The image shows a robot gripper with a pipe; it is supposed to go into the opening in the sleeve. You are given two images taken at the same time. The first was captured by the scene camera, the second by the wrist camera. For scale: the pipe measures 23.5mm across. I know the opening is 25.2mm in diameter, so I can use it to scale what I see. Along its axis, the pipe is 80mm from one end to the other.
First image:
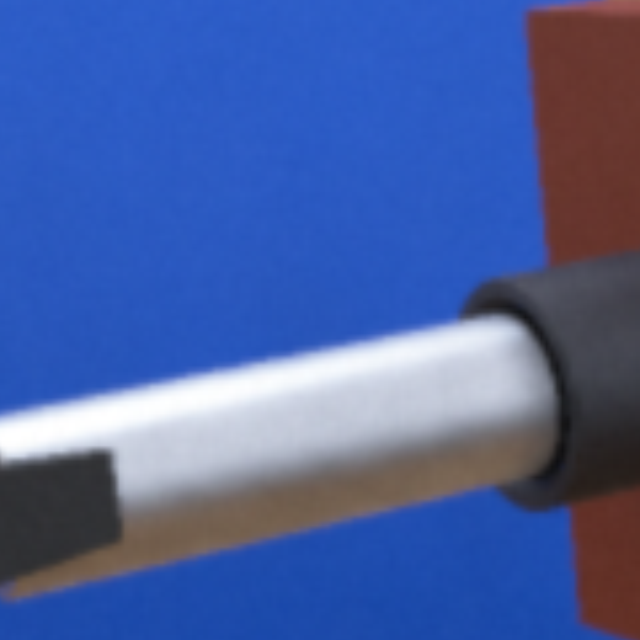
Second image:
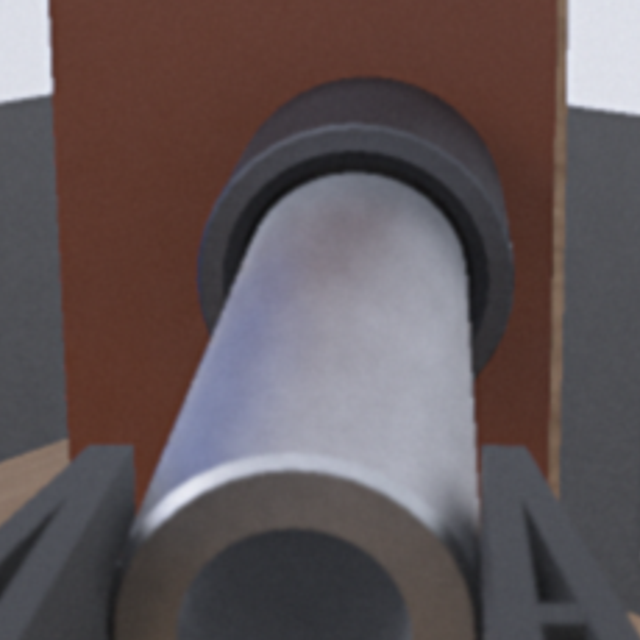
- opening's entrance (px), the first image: (513, 395)
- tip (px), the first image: (512, 395)
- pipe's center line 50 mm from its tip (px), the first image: (197, 465)
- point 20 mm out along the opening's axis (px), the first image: (392, 422)
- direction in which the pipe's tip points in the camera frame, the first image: [0.84, -0.17, 0.51]
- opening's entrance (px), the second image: (355, 281)
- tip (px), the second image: (355, 281)
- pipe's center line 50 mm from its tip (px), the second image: (325, 455)
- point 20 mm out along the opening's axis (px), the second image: (346, 338)
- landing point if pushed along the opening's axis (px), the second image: (355, 280)
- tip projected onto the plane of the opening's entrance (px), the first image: (513, 395)
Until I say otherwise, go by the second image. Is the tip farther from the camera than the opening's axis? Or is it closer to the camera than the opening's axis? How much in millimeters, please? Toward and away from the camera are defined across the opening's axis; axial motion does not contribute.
closer, 0.1 mm
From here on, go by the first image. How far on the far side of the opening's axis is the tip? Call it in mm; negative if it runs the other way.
0.0
